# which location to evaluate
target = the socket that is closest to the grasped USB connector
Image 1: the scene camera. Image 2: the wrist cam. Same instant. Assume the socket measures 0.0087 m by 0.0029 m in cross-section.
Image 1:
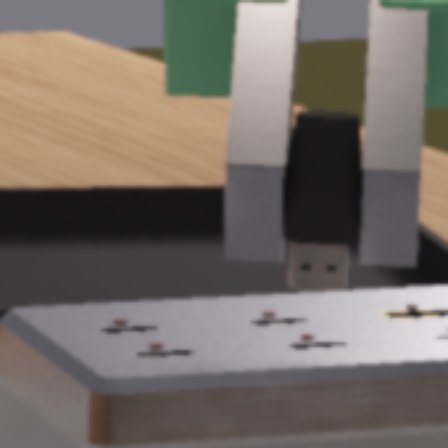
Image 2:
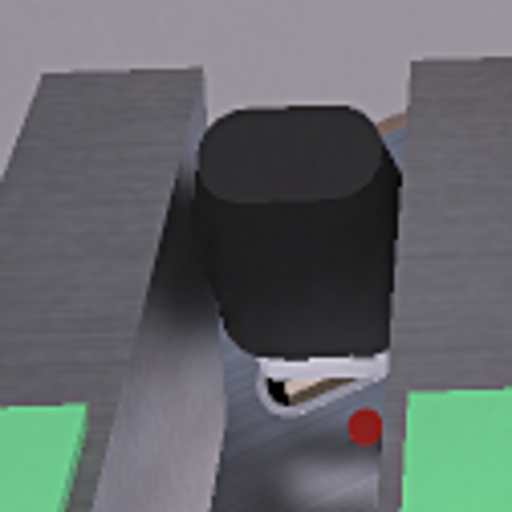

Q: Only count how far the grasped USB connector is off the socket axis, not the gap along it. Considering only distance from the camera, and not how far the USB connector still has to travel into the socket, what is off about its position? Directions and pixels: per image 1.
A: It is too far from the camera

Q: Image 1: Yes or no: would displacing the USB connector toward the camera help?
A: Yes
